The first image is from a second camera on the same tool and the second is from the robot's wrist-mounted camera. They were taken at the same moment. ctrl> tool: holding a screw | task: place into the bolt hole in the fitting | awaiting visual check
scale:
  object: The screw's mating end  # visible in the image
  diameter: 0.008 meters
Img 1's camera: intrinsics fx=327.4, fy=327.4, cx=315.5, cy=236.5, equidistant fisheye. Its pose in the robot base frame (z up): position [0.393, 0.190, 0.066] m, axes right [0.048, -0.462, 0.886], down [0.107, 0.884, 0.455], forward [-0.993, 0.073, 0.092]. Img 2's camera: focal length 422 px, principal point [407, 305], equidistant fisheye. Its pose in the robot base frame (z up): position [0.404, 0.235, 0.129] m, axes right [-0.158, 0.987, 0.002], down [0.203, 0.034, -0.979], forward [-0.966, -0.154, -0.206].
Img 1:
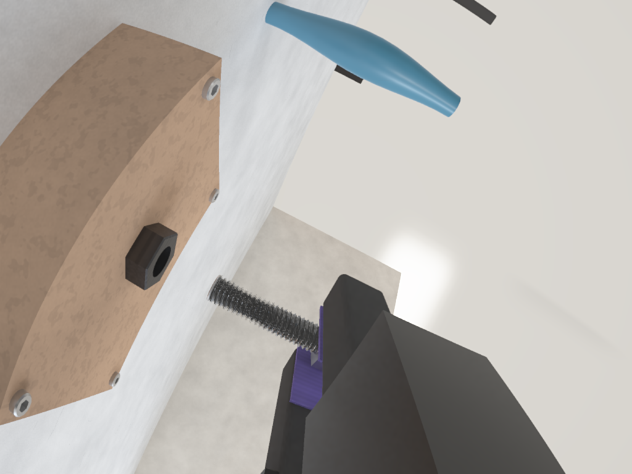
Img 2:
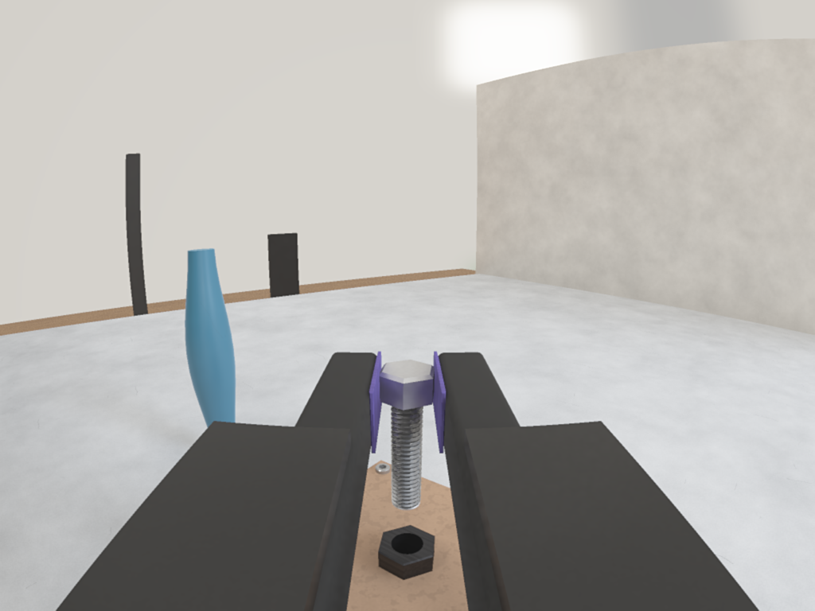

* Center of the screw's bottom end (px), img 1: [212, 287]
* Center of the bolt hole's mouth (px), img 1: [161, 261]
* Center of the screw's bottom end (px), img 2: [406, 502]
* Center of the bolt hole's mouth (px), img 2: [407, 543]
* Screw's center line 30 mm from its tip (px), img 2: [407, 404]
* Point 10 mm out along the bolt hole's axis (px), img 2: [407, 518]
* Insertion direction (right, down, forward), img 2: [0.00, 0.98, 0.21]
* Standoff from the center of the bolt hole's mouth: 0.0154 m
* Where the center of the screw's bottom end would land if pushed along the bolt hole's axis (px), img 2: [406, 541]
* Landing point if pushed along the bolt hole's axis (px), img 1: [163, 259]
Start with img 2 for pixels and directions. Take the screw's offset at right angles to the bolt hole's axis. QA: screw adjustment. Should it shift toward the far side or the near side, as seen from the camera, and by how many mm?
Near side, 0.7 mm
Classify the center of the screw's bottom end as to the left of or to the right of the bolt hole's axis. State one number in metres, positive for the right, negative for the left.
-0.0003
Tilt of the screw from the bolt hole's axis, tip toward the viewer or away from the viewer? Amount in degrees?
0°
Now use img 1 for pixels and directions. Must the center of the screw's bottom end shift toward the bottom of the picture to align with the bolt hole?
Yes
